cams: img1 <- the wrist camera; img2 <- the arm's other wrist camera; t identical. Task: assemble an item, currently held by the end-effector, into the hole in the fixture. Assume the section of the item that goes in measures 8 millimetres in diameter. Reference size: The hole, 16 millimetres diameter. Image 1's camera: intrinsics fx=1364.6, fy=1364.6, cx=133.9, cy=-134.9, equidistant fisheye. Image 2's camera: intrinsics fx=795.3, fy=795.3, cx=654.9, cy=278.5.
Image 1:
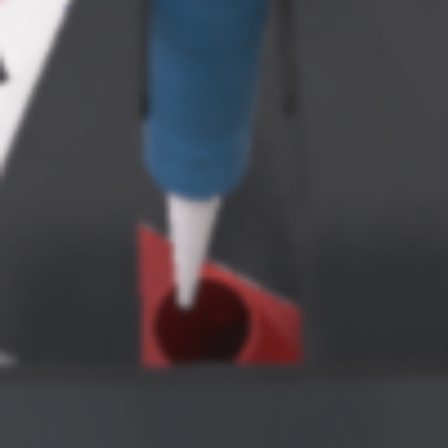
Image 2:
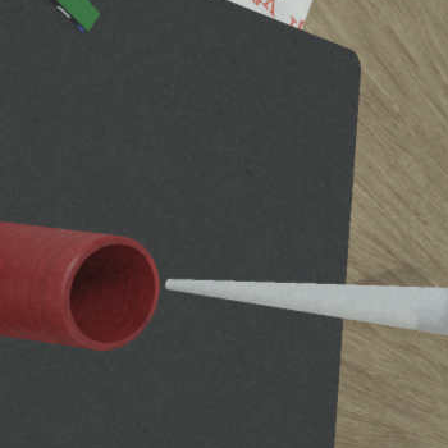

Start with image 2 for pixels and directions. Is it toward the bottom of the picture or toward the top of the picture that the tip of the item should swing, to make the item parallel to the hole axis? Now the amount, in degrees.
Up, 2 degrees

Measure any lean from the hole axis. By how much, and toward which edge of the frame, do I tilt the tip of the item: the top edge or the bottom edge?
2° toward the top edge

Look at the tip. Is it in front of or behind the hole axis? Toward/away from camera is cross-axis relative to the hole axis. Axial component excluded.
Behind

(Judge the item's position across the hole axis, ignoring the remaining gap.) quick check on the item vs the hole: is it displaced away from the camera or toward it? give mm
away from the camera, 0.6 mm

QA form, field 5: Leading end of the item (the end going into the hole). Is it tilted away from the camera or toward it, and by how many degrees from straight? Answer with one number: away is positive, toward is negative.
-17°

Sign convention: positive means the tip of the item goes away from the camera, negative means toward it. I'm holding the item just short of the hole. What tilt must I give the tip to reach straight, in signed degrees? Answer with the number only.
17

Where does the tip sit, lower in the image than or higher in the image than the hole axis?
Higher

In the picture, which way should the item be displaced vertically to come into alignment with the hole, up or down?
Down
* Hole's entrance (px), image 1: [202, 325]
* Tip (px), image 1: [185, 301]
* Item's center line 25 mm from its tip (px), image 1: [191, 231]
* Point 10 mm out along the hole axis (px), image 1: [190, 314]
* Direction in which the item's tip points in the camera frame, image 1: [0.00, 0.66, 0.75]
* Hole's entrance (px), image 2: [114, 293]
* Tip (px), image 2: [168, 284]
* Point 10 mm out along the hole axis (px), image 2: [168, 300]
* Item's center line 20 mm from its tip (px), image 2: [299, 296]
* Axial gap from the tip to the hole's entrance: 8.7 mm
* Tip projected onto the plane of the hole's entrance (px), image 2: [121, 278]
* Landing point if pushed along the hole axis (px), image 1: [195, 310]

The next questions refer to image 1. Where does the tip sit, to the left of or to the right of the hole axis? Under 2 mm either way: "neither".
neither

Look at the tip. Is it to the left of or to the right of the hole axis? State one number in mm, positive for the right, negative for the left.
-1.1

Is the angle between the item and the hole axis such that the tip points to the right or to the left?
Left
